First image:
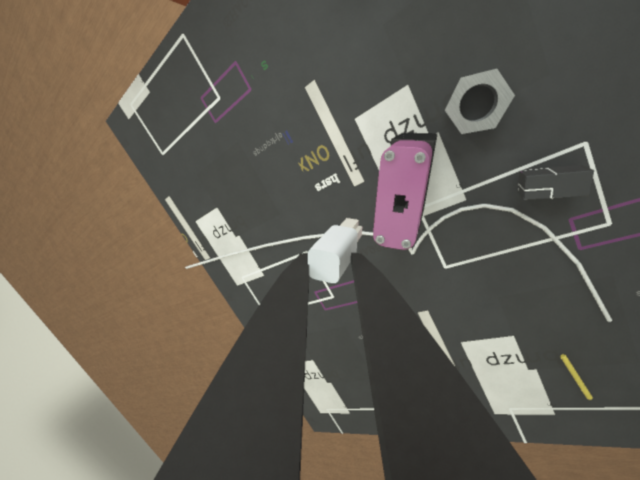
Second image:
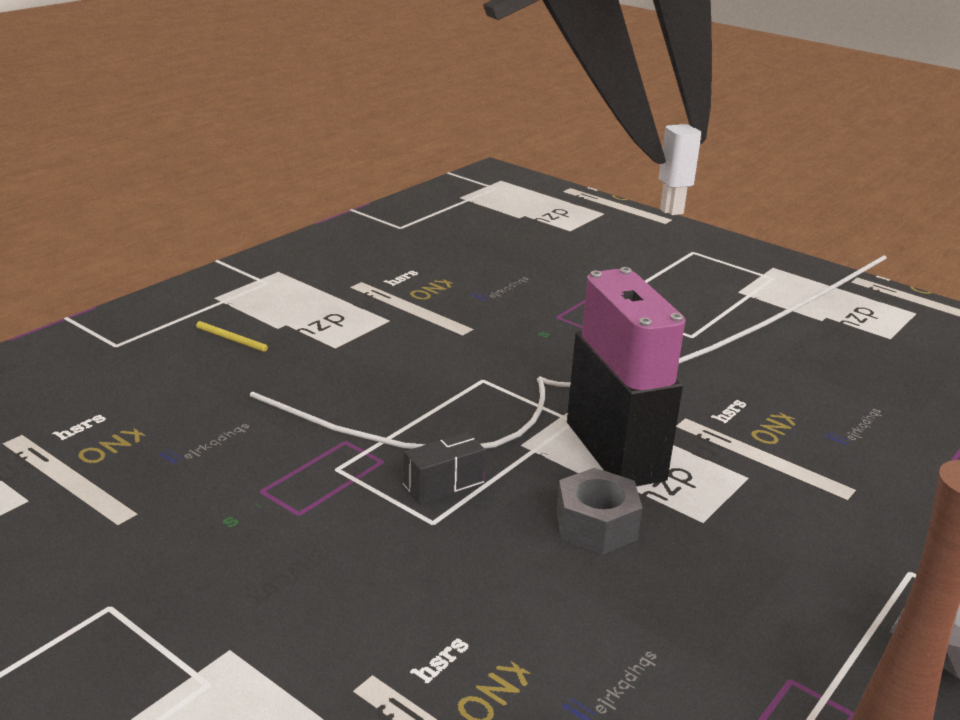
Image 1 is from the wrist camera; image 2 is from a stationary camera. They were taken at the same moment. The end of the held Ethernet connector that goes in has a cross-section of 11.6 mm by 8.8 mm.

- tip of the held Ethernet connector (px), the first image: (352, 229)
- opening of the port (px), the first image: (399, 203)
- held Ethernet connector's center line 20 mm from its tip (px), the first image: (340, 244)
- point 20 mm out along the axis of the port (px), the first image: (394, 213)
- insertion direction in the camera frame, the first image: [0.38, -0.41, 0.83]
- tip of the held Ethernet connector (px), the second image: (671, 210)
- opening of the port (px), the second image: (632, 295)
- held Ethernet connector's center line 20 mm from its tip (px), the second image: (677, 172)
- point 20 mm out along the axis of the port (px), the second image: (637, 260)
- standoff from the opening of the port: 44 mm
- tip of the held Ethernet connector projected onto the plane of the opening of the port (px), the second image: (660, 289)
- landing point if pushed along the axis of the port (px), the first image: (371, 204)

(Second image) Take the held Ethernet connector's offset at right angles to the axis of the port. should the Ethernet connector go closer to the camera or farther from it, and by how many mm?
closer to the camera, 12 mm

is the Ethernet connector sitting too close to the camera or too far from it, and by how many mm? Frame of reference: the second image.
too far from the camera, 12 mm

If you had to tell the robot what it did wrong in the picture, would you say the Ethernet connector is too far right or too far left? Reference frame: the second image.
I'd say it's too far right.

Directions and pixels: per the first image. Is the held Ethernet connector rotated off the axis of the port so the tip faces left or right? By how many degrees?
0°

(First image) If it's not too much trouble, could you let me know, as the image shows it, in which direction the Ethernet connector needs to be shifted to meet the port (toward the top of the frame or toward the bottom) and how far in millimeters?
Toward the top of the frame, 3 mm
